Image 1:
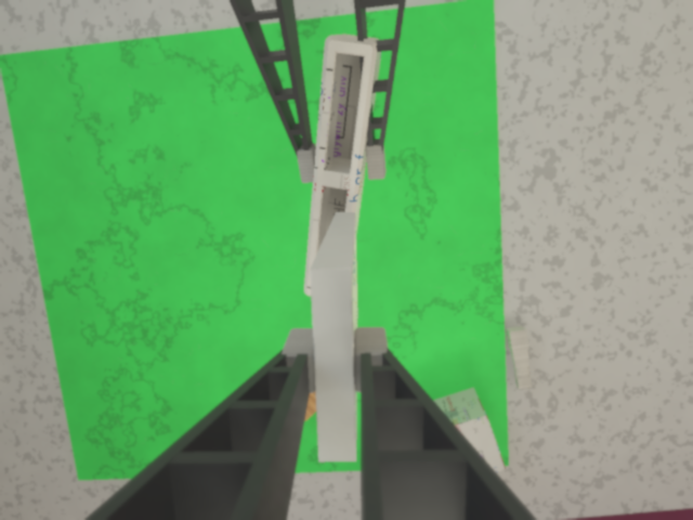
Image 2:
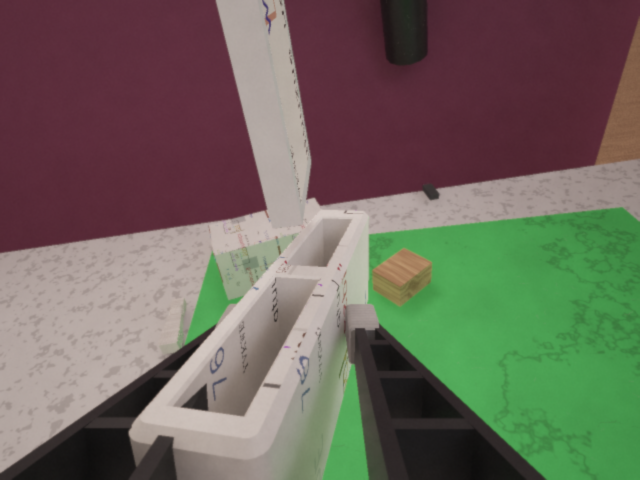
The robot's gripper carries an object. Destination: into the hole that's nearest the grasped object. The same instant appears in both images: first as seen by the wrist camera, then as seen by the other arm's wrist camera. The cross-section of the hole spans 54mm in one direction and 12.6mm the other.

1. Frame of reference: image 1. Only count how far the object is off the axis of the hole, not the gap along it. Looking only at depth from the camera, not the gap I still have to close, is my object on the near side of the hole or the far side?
It's on the far side.
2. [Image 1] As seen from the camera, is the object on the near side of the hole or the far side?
far
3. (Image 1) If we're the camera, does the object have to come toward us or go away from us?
toward us
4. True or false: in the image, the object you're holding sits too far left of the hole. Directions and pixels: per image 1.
False
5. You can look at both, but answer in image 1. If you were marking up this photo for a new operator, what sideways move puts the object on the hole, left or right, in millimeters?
Left, 12 mm
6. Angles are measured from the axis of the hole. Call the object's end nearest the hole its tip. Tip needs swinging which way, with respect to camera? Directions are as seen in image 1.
Toward the camera.
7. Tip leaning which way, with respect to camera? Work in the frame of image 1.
Away from the camera.
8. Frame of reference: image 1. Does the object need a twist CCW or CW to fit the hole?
It needs a 9.3° twist CW.
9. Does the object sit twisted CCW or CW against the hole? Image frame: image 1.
It sits twisted 9.3° CCW.
